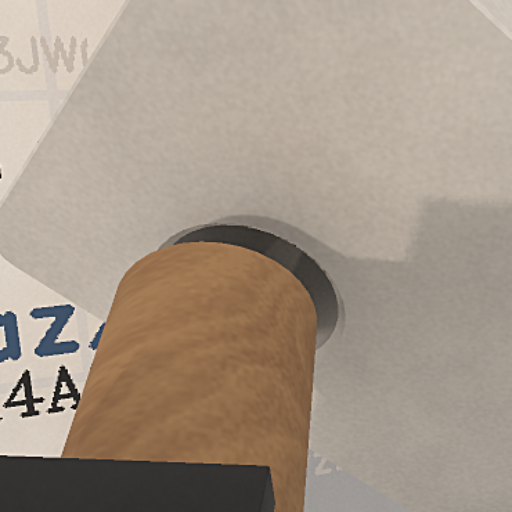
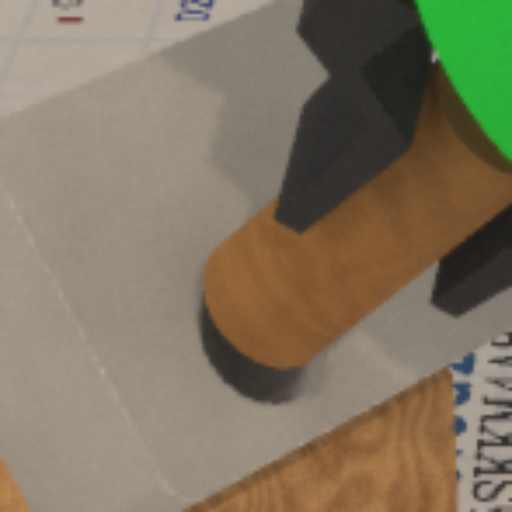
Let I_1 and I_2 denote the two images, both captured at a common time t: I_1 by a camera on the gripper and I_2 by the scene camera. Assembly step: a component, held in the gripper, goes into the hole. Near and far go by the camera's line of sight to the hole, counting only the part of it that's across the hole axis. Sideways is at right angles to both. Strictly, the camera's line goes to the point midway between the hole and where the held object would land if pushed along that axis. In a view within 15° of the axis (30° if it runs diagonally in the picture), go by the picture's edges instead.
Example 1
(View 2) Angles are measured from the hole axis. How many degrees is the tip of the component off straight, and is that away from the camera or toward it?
8°, toward the camera

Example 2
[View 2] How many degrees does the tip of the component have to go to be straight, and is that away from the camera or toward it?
8°, away from the camera

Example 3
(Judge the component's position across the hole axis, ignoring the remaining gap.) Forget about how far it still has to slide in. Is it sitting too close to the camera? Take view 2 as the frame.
Yes

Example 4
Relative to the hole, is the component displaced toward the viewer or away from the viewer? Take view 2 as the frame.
Toward the viewer

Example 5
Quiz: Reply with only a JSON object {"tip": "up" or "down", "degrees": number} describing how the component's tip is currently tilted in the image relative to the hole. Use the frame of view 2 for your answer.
{"tip": "down", "degrees": 6}

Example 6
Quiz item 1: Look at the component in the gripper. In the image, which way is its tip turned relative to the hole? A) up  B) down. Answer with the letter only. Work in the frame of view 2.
B
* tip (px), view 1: (217, 319)
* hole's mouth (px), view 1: (246, 304)
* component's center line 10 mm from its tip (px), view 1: (203, 389)
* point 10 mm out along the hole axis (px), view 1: (221, 364)
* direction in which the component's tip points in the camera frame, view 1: [-0.02, -0.68, 0.73]
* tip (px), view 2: (266, 301)
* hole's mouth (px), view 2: (268, 331)
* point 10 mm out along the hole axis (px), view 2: (302, 311)
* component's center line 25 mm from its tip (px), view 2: (360, 224)
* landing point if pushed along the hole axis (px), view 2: (239, 318)
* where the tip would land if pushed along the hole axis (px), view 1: (239, 271)
